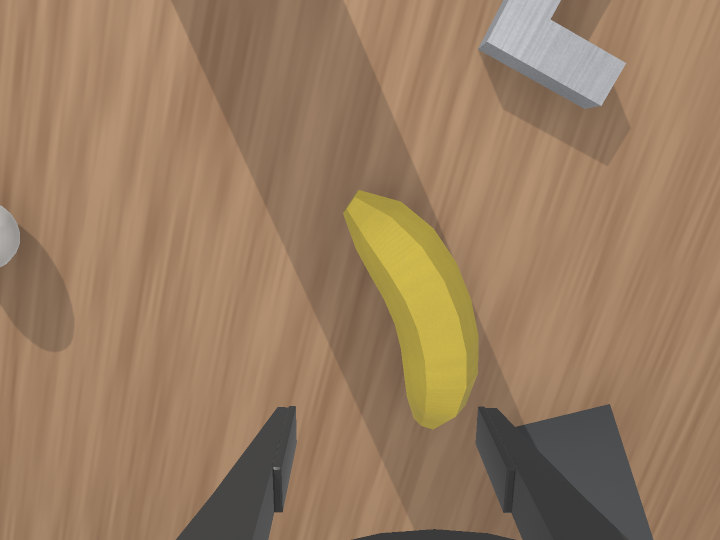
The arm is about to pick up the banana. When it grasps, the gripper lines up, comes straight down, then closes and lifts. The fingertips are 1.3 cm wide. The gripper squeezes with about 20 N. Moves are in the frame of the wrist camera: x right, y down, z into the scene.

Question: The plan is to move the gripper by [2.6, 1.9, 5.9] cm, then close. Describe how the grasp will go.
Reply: It slips out as the fingers close.

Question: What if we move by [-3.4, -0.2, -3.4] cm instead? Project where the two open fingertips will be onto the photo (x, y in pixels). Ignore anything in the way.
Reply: [140, 458] and [370, 459]

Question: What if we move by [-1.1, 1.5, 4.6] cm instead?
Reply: [283, 427] and [422, 427]

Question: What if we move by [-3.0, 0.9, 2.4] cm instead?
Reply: [223, 427] and [379, 428]

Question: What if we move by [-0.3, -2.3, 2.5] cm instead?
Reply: [298, 339] and [453, 339]

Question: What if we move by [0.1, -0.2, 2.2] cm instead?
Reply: [307, 399] and [465, 400]

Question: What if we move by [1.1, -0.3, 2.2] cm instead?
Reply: [336, 397] and [494, 397]

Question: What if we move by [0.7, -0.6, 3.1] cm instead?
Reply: [324, 383] and [474, 384]
